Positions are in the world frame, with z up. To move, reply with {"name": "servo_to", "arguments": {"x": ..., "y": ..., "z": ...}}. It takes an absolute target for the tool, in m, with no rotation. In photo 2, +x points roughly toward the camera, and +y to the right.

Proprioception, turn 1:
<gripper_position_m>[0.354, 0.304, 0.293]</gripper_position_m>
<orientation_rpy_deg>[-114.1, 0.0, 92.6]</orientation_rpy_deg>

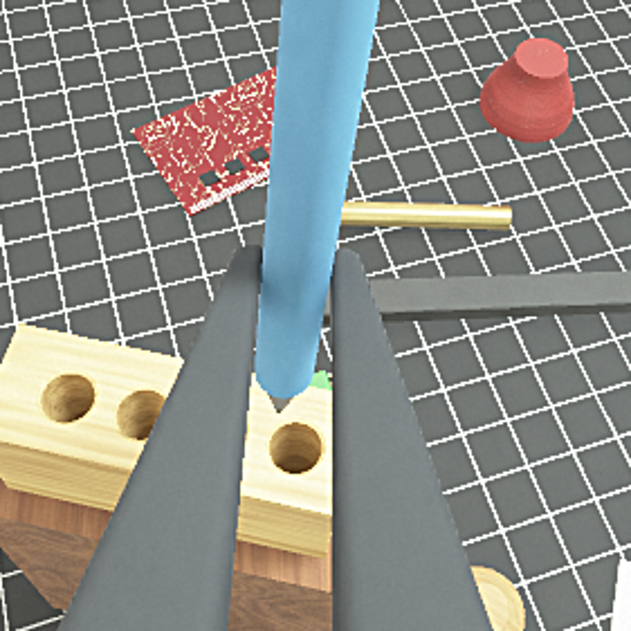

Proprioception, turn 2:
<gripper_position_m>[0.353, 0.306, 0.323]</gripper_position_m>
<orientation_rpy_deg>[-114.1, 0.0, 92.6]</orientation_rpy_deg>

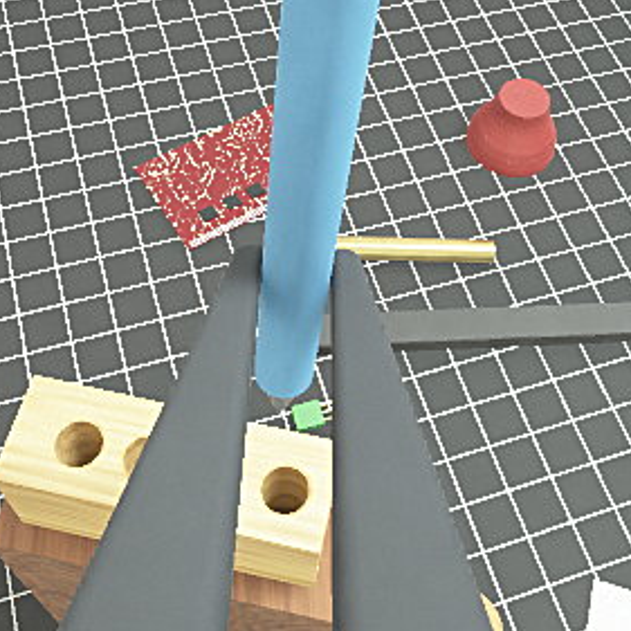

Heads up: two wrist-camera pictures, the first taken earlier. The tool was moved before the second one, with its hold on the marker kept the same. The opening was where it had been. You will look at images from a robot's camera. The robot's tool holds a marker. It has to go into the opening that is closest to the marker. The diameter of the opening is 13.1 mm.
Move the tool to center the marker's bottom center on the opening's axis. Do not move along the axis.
{"name": "servo_to", "arguments": {"x": 0.351, "y": 0.308, "z": 0.323}}
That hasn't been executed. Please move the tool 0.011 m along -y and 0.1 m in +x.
{"name": "servo_to", "arguments": {"x": 0.453, "y": 0.295, "z": 0.323}}
